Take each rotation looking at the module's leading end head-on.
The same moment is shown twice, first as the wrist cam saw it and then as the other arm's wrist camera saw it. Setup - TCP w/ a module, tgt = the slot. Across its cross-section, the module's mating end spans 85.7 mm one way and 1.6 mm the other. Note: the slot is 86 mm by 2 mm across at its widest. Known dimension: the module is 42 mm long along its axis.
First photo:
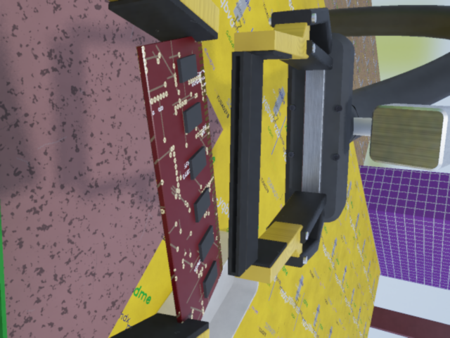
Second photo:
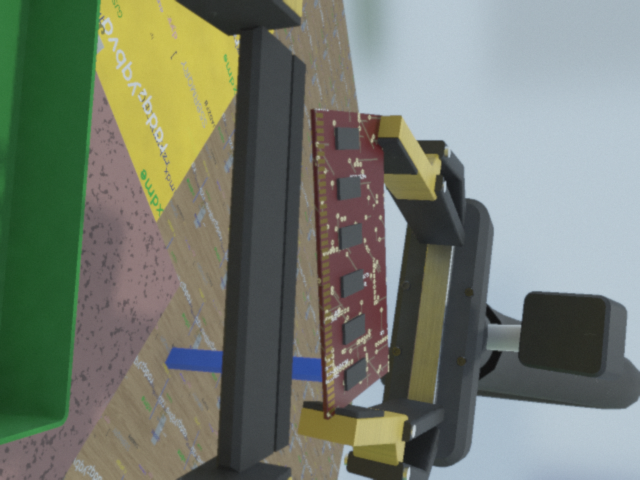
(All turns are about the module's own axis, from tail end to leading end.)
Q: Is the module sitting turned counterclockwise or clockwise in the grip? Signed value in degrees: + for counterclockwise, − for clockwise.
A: 0
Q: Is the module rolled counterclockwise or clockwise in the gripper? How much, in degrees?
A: 0 degrees
